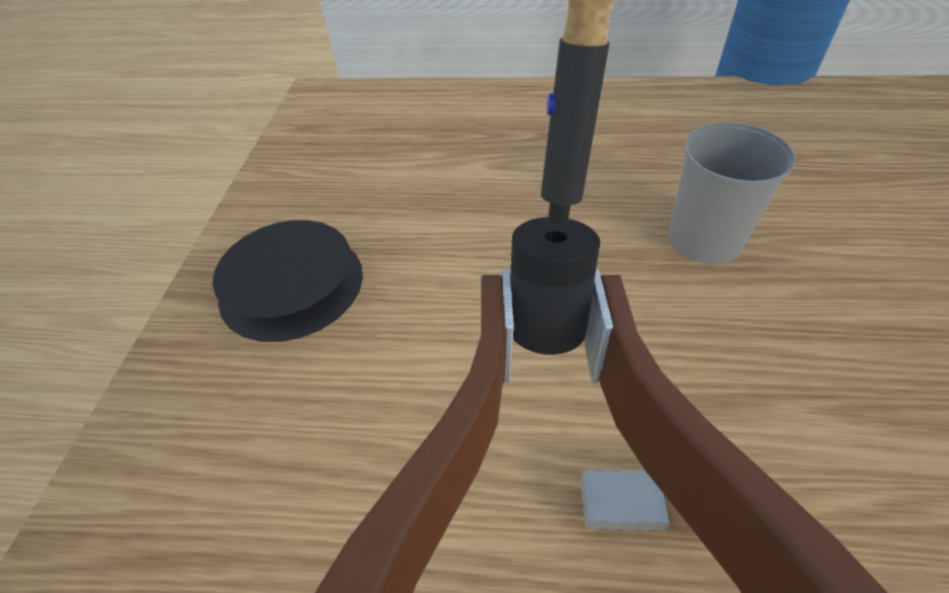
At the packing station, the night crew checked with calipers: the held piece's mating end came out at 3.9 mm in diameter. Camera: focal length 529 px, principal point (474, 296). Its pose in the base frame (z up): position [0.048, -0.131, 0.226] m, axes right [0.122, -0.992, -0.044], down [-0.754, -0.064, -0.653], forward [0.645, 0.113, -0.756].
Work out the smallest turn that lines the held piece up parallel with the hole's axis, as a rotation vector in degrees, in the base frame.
[-2, 0, 1]
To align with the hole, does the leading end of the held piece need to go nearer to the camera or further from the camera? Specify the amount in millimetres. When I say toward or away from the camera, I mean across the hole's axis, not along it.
further, 0.2 mm
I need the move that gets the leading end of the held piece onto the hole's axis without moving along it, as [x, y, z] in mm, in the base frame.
[0.2, 0.1, 0.0]
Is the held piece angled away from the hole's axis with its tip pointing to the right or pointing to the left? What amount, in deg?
left, 2°
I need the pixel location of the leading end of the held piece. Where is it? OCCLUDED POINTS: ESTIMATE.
(558, 219)
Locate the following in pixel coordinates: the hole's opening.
(555, 236)
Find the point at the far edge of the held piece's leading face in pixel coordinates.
(558, 214)
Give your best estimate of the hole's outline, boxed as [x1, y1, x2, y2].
[544, 231, 567, 242]
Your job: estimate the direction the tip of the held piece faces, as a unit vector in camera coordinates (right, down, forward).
[-0.04, 0.80, 0.60]
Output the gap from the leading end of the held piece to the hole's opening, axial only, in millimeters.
4.0 mm
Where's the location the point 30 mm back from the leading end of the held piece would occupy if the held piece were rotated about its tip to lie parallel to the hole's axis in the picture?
(574, 49)
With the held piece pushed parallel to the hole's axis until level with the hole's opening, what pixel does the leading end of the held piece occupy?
(556, 237)
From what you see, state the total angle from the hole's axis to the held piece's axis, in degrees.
2°
